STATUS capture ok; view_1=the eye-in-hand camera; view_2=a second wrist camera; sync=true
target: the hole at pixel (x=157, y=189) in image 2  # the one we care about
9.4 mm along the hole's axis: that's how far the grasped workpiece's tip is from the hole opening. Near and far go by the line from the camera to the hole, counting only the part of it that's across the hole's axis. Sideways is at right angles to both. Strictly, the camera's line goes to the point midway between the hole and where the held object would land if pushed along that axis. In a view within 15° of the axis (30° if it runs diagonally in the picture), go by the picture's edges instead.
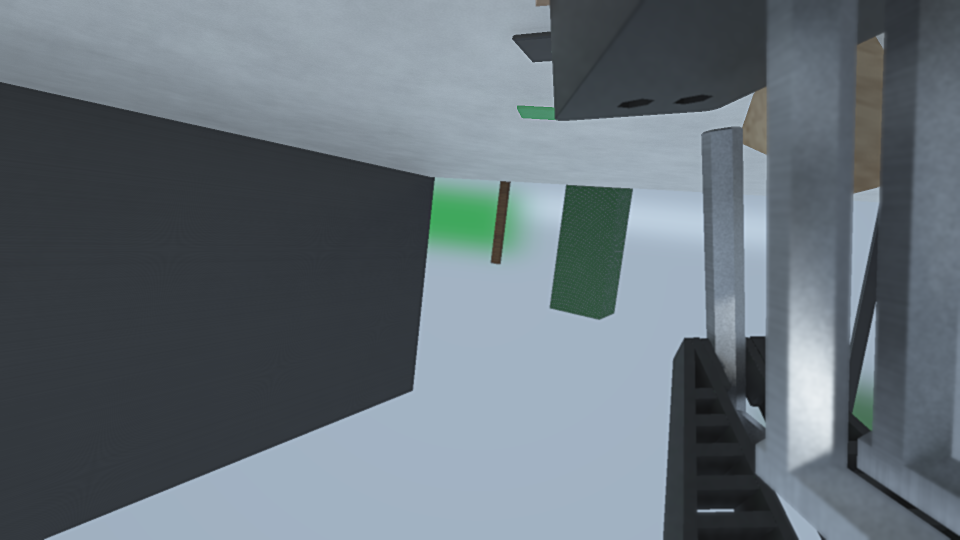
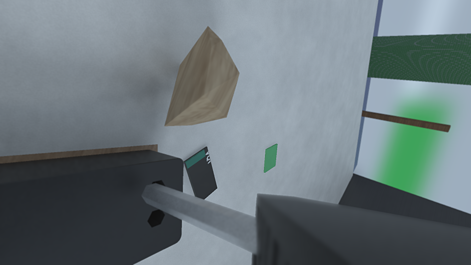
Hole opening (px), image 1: x=692, y=99
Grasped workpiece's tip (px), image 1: x=721, y=129
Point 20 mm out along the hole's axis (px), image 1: x=693, y=177
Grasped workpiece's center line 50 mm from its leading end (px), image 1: x=725, y=325
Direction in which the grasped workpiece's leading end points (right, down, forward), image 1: [-0.11, -0.98, -0.15]
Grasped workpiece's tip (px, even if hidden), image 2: x=150, y=192
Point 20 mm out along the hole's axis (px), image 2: x=180, y=200
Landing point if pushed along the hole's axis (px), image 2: x=140, y=187
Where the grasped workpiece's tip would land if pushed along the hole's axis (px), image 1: x=721, y=89
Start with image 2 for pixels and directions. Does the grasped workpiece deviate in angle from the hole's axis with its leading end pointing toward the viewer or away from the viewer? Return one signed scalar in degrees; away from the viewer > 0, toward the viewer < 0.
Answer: -1.0
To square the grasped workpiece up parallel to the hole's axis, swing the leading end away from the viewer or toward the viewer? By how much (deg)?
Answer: Away, 1.0°
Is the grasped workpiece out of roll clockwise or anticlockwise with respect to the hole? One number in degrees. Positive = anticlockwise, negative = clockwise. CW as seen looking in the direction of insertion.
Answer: 0.2
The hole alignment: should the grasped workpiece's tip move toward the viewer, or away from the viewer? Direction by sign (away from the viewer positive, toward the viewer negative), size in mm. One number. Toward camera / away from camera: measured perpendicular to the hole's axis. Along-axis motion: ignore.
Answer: 8.3
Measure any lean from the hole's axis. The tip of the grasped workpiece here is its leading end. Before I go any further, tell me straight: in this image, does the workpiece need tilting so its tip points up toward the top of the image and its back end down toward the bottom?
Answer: Yes
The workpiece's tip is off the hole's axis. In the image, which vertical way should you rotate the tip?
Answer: Up
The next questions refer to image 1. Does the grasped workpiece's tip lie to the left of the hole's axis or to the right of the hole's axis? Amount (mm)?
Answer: Right, 6.3 mm
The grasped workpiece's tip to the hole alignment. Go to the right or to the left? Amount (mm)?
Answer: Left, 6.3 mm
